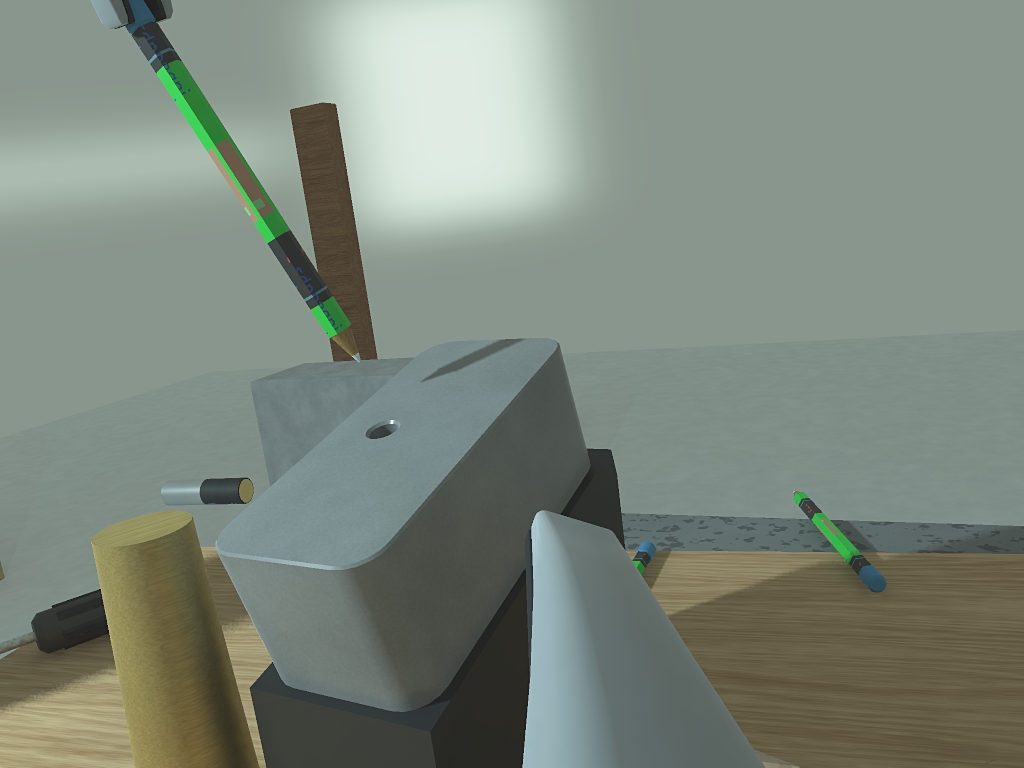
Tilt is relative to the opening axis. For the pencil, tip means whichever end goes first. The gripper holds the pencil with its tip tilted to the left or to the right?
The tip is tilted to the right.
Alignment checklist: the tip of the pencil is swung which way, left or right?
right
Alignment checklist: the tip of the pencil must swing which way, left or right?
left
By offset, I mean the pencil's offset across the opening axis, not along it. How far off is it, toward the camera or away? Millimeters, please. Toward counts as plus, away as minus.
-23.1 mm
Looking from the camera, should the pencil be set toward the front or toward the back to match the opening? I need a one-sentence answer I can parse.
It should be set toward the front.
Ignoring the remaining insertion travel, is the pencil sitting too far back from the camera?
Yes.
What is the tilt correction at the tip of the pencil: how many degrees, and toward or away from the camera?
13° away from the camera
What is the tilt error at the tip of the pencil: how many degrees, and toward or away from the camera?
13° toward the camera
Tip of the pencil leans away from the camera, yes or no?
No
